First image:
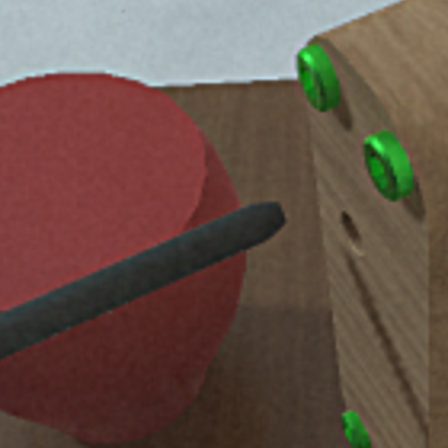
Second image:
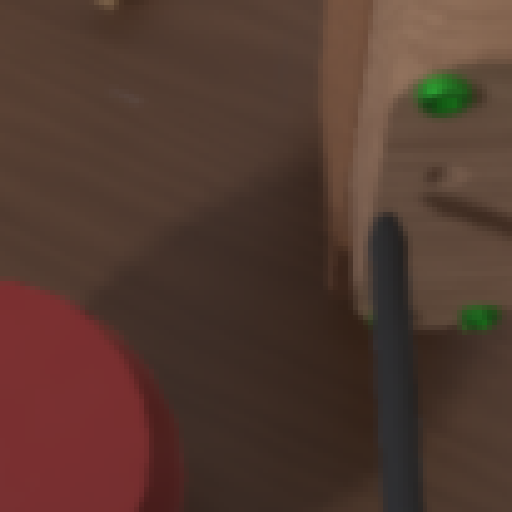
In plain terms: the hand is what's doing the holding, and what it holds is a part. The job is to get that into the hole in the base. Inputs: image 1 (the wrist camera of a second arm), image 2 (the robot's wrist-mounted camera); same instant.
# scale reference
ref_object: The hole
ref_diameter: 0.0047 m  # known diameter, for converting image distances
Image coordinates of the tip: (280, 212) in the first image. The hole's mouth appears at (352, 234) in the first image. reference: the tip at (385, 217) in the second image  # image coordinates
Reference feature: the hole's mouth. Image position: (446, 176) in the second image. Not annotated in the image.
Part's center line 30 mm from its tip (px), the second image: (400, 461)
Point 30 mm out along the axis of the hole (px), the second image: (468, 413)
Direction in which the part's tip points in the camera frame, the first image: [0.88, -0.43, 0.19]
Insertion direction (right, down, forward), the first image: [0.88, -0.43, 0.19]
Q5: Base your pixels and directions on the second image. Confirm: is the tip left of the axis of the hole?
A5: Yes
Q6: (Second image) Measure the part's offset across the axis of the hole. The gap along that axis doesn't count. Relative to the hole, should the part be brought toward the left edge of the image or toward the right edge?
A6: It should be brought toward the right edge.
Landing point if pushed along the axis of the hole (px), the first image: (320, 195)
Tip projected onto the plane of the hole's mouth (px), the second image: (383, 180)
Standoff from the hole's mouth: 5.0 mm
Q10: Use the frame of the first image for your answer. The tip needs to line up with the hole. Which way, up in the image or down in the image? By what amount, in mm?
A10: Down, 5.3 mm
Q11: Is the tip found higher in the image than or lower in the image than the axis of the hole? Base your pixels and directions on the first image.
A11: Higher
